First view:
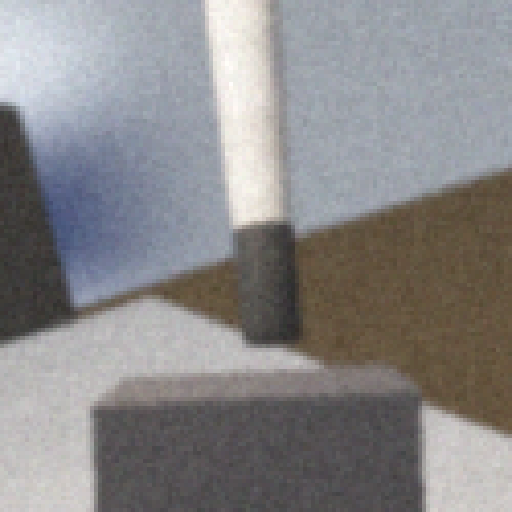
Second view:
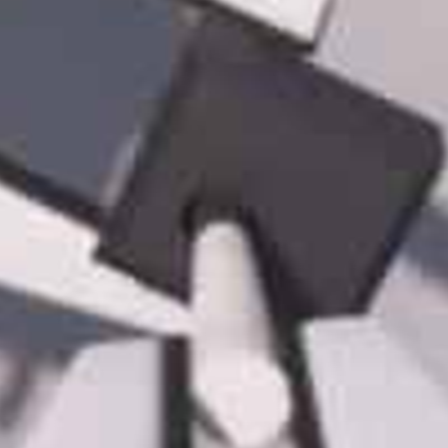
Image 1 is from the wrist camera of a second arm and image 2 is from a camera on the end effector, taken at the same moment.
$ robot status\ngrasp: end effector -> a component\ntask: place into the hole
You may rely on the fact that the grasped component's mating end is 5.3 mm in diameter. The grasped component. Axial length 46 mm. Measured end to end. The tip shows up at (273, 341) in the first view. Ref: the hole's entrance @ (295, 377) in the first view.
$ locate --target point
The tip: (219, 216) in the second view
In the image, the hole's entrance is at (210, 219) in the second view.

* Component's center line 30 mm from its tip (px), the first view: (243, 4)
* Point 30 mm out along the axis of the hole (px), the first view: (281, 25)
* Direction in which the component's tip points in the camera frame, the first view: [0.09, 0.99, -0.08]
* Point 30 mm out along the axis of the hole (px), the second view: (184, 331)
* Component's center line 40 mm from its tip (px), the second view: (236, 372)
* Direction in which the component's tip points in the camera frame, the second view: [-0.08, -0.36, 0.93]
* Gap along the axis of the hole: 3 mm
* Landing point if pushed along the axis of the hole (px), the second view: (221, 206)
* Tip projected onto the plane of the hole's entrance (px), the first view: (275, 379)

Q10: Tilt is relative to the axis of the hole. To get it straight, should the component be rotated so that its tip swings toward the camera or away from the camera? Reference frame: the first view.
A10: Away from the camera

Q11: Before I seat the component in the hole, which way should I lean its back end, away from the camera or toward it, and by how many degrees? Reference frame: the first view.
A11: Toward the camera, by 5 degrees.

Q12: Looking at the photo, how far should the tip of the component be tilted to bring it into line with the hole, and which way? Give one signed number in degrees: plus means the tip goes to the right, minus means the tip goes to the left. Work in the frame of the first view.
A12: -3°

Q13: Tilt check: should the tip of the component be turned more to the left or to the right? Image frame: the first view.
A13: left

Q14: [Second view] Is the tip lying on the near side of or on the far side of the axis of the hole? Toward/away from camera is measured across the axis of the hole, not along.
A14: Near side

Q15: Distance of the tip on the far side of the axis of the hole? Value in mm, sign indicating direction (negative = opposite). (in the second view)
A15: -2
